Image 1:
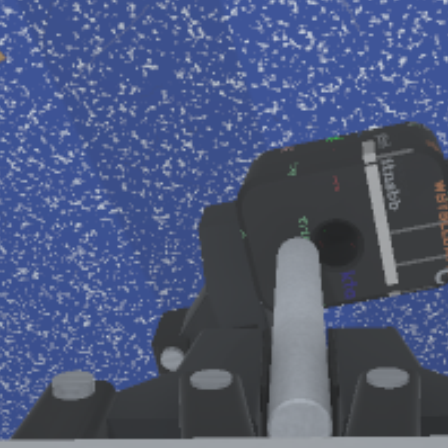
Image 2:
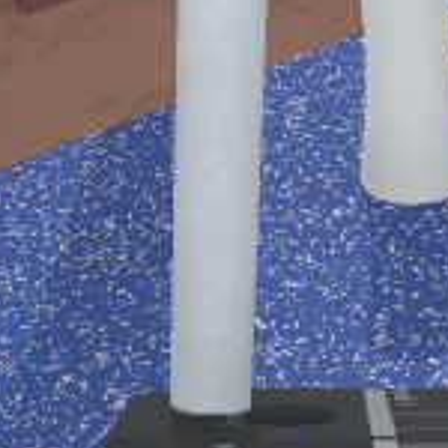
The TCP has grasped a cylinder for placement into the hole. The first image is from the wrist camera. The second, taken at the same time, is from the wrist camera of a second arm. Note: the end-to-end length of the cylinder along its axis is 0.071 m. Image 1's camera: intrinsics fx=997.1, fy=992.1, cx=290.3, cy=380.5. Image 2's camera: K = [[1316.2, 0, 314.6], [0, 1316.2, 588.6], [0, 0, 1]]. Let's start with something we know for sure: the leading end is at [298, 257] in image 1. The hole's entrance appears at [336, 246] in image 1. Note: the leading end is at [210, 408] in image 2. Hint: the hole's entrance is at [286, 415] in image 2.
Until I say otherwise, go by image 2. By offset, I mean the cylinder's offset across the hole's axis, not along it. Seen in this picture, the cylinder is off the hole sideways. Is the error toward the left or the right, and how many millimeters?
Toward the left, 7 mm
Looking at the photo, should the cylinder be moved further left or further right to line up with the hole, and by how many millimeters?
Further right, 7 mm
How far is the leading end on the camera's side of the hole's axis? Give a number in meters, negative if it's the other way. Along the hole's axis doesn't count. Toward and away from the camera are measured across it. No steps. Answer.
0.000
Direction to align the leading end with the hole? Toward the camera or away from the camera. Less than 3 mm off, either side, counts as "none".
none
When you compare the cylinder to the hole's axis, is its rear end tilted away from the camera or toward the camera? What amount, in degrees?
0°
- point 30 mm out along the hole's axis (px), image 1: [333, 301]
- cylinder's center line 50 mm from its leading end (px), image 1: [299, 360]
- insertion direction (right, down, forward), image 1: [0.06, -0.41, 0.91]
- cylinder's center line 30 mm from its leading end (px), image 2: [220, 62]
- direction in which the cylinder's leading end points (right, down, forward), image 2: [-0.06, 0.94, 0.32]
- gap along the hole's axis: 0.001 m
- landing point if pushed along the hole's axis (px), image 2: [210, 416]
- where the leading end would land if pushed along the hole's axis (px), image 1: [298, 256]
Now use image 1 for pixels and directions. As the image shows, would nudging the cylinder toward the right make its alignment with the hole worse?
No
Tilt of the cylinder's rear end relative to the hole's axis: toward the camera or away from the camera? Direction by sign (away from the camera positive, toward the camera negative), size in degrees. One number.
-1
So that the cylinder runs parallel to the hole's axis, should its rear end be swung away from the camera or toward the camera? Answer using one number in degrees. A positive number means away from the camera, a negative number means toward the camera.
1
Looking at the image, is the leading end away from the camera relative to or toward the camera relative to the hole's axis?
away
